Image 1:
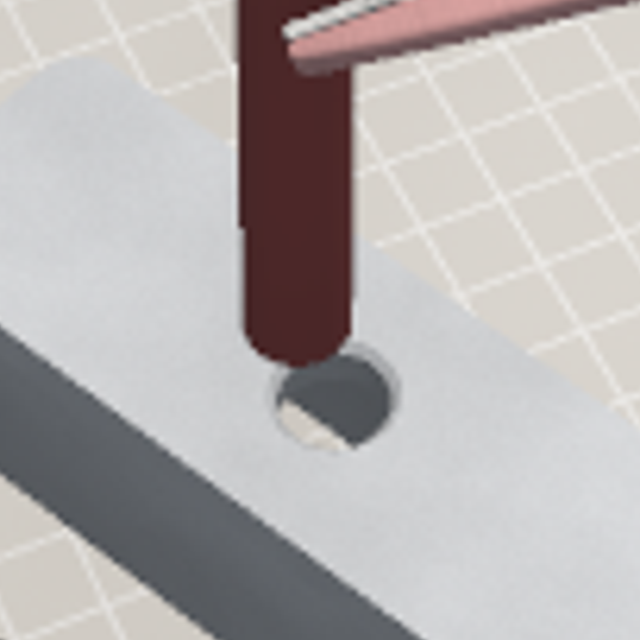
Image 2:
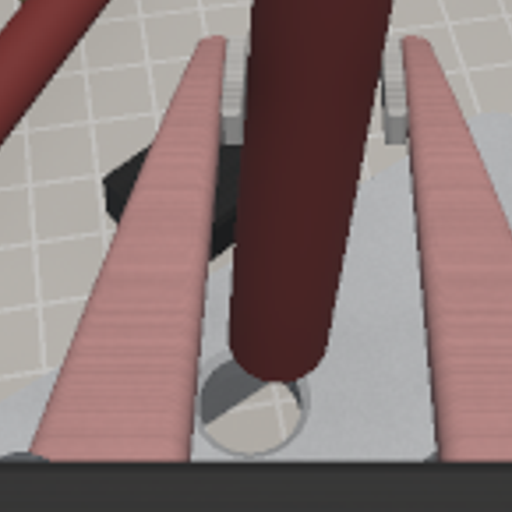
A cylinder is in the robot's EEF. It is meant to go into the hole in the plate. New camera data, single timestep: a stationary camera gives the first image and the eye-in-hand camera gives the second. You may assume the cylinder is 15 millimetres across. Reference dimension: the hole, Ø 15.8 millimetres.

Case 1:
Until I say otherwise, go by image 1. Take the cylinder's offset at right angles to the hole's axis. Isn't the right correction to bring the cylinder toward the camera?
Yes
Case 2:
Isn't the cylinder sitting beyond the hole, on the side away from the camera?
Yes
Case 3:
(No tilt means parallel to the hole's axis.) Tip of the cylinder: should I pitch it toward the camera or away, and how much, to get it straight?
Away, 2°
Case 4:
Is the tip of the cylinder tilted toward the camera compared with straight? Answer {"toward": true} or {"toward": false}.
{"toward": true}
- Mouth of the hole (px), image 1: (334, 394)
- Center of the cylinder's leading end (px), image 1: (297, 322)
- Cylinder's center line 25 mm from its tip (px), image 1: (296, 198)
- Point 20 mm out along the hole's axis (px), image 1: (335, 304)
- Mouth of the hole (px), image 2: (250, 399)
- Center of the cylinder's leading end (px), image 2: (278, 335)
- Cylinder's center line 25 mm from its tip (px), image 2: (289, 248)
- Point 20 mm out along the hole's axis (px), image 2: (251, 337)
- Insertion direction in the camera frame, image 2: [-0.04, 0.67, 0.74]
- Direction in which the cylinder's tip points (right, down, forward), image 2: [-0.08, 0.66, 0.75]
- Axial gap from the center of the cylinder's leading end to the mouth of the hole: 12.3 mm
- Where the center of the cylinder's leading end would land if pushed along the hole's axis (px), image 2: (276, 373)
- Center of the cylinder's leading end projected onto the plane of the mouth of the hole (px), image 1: (297, 377)
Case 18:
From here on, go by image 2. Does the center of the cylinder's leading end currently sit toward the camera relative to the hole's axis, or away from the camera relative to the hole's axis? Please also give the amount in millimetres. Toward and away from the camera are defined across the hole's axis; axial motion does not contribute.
4.3 mm away
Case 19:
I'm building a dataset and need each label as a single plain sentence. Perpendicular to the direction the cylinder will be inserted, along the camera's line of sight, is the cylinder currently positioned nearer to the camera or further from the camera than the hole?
It is positioned further from the camera.
